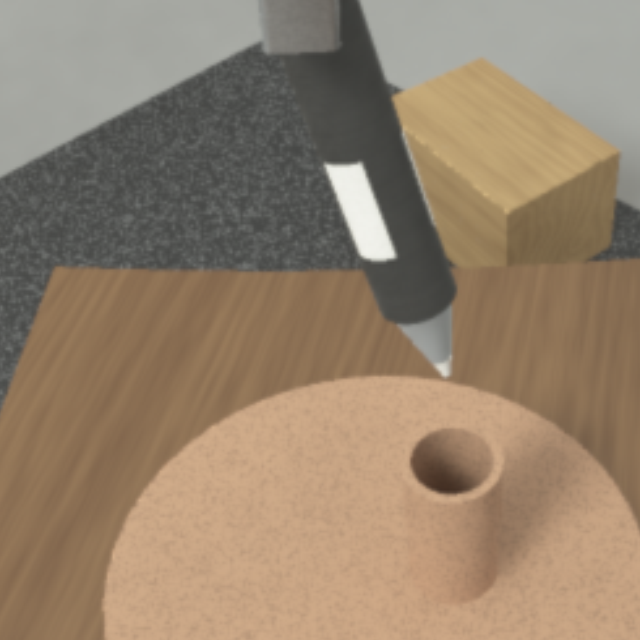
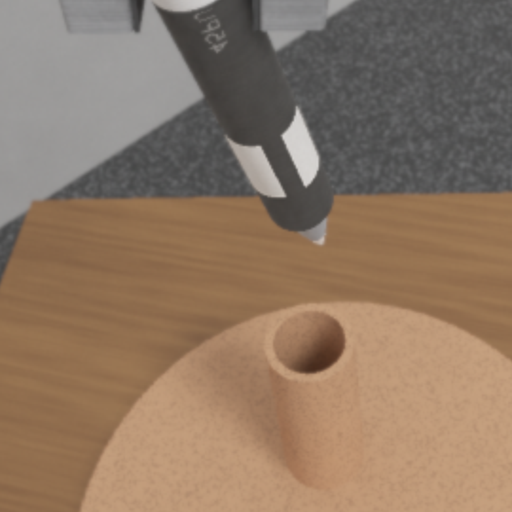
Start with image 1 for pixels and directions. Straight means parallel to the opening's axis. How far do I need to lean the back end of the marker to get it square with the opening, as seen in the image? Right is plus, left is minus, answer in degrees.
14°

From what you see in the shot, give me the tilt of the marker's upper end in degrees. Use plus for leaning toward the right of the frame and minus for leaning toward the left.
-14°

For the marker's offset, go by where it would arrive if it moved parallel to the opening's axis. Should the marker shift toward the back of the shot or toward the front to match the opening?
Toward the back

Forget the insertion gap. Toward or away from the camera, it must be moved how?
Away from the camera

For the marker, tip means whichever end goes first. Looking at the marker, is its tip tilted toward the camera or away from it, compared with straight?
toward
